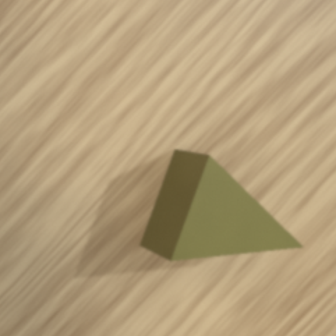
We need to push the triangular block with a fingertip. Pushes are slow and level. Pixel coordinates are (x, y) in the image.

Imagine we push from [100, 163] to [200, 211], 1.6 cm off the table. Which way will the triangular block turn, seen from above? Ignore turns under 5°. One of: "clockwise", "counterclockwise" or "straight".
straight

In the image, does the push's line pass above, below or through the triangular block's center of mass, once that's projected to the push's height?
Through it

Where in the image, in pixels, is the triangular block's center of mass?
[209, 215]
